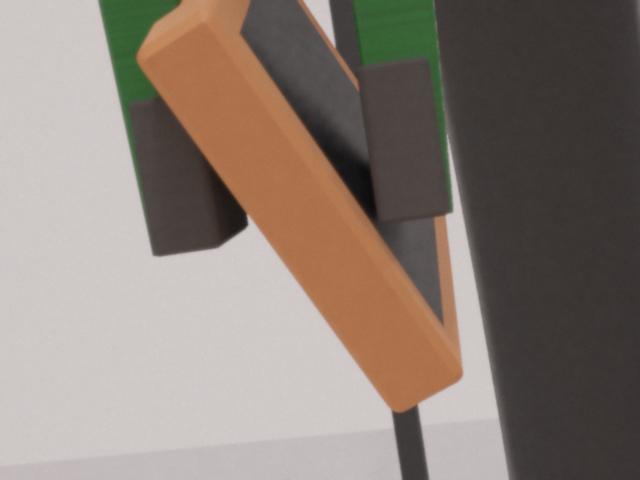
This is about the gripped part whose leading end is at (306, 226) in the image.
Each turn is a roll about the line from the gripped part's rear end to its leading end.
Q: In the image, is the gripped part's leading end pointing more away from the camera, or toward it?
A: toward
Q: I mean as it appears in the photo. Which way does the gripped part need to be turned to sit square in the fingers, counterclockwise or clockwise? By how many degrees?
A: 24° clockwise
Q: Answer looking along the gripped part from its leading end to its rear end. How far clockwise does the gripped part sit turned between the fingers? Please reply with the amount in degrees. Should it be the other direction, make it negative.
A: -24
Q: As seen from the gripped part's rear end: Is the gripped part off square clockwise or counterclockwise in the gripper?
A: clockwise
